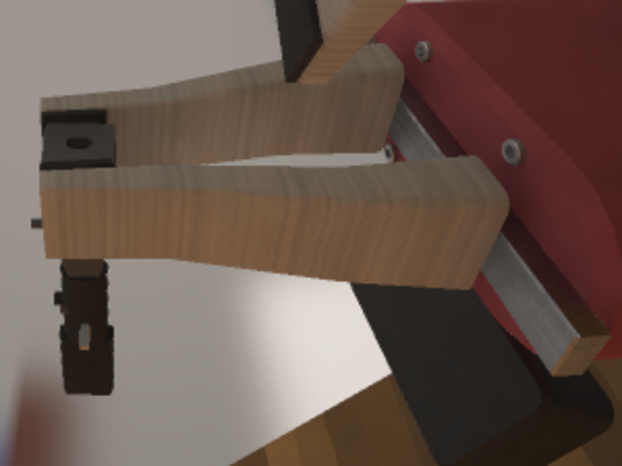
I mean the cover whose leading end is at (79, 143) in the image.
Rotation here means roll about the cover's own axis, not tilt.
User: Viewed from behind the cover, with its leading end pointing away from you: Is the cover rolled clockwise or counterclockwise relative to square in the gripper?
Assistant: counterclockwise
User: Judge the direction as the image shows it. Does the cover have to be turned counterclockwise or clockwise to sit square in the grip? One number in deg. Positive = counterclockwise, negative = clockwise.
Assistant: 5
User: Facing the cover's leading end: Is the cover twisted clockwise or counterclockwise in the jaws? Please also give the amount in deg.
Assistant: clockwise, 5 degrees
